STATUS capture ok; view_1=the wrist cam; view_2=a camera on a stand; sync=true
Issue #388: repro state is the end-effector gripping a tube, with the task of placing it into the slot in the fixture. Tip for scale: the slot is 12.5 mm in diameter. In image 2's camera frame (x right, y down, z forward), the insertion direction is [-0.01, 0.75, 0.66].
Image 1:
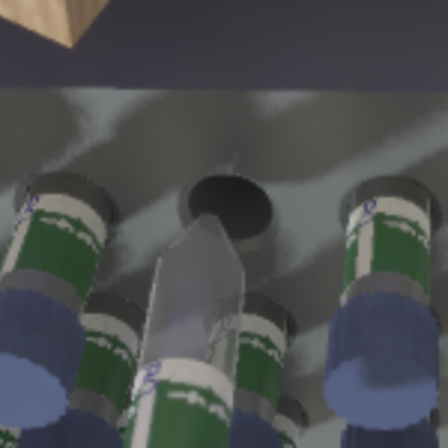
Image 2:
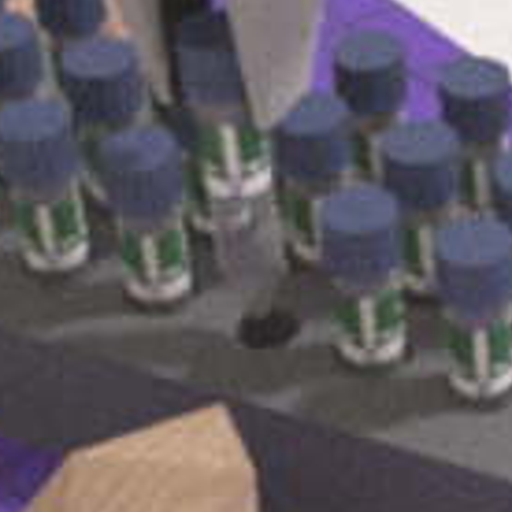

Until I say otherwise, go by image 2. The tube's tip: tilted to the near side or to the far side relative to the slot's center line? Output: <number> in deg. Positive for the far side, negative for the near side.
-2
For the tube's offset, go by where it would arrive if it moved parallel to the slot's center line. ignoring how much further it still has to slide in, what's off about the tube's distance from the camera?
it's too close
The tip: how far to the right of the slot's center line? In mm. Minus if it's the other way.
-1.0
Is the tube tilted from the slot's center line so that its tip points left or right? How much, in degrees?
1° right
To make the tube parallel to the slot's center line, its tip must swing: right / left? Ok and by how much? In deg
1° left
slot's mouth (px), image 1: (229, 213)
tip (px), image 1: (208, 221)
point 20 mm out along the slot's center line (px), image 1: (211, 309)
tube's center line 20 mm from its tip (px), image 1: (193, 325)
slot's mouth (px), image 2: (265, 323)
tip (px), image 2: (258, 312)
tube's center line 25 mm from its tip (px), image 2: (242, 205)
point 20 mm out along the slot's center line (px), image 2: (254, 242)
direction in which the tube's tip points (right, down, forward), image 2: [0.01, 0.78, 0.63]
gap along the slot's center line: 6.4 mm
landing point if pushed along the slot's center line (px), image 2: (262, 338)
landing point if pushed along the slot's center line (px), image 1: (214, 192)
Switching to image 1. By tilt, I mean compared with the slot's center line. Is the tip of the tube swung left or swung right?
It's swung left.
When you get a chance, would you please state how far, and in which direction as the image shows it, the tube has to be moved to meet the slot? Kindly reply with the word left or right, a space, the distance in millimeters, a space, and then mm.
right 2.7 mm
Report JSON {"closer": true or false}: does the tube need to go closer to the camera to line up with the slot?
{"closer": false}
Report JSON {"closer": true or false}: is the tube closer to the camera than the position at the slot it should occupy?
{"closer": true}
